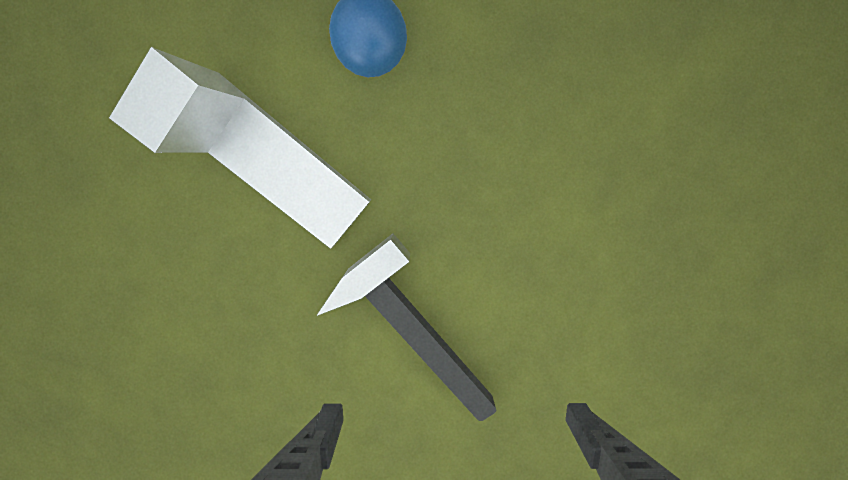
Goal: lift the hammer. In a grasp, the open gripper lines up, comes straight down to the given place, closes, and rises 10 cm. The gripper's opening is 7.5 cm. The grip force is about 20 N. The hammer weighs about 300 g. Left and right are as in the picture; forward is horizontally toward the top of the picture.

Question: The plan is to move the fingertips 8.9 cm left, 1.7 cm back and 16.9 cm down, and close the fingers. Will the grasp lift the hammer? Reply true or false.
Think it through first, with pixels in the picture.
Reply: Open fingertips: [284, 278] and [374, 278]
Their height above the table: 0.7 cm
Way in: a finger hits the hammer at [373, 281].
Answer: false
